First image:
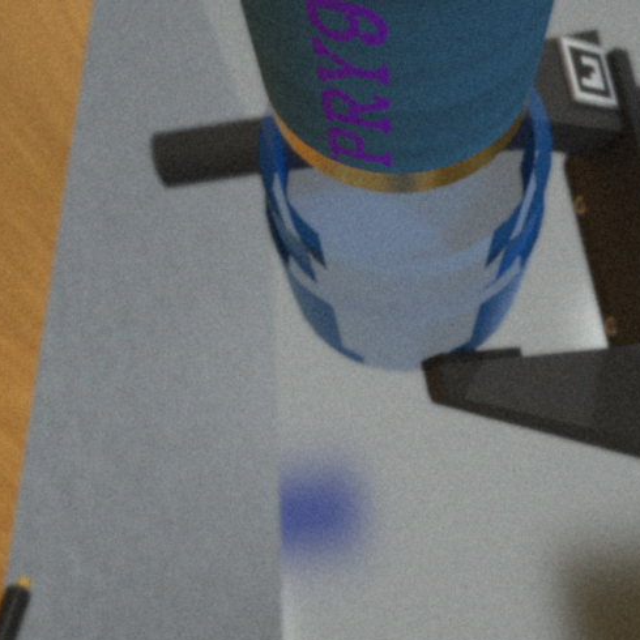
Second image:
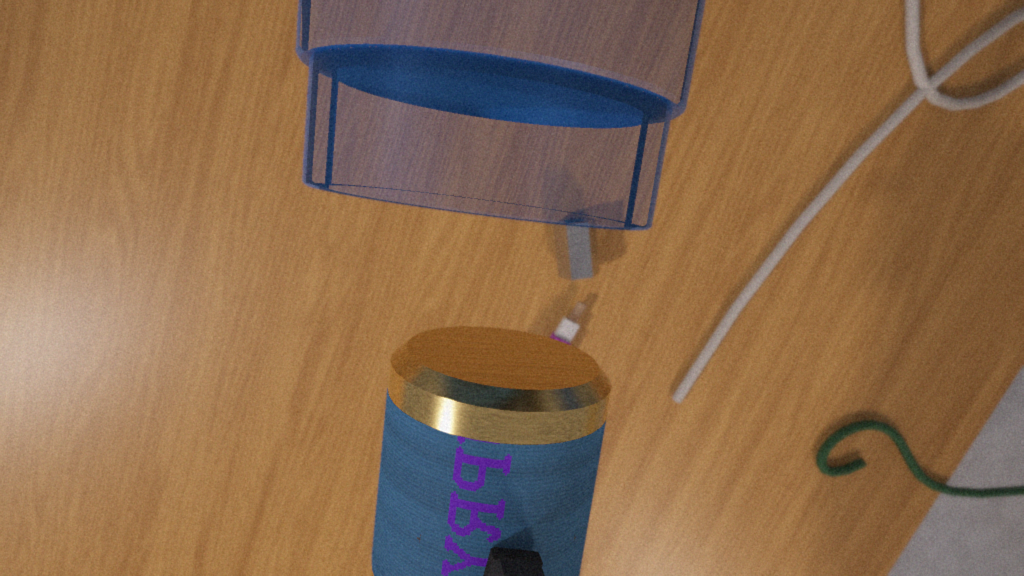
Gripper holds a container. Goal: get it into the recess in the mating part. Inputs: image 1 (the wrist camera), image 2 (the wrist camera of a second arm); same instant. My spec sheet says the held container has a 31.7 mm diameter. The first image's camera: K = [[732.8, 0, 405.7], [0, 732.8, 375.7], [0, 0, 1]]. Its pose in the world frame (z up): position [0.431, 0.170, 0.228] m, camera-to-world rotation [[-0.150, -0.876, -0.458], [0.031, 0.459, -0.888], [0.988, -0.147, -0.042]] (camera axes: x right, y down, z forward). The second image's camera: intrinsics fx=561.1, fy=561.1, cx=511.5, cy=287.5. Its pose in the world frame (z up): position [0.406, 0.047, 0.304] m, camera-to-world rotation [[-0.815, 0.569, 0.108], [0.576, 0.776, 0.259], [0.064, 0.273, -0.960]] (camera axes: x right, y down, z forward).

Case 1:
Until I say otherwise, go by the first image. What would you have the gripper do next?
Move the container 6.0 mm further from the camera. Then push it straight in.
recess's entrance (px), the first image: (404, 141)
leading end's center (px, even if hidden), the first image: (398, 86)
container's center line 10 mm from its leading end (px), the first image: (398, 26)
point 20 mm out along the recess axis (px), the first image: (404, 48)
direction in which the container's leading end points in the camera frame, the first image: [0.00, 0.27, 0.96]
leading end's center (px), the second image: (503, 353)
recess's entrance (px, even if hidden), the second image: (481, 205)
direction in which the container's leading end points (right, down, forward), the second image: [0.13, -0.97, -0.18]
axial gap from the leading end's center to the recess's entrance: 20.6 mm
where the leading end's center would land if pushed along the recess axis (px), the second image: (522, 209)
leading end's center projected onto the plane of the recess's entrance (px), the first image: (399, 176)
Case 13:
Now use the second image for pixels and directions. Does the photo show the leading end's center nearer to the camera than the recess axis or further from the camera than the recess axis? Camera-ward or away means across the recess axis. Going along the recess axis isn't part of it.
further
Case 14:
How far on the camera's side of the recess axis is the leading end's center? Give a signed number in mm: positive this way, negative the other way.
-1.9
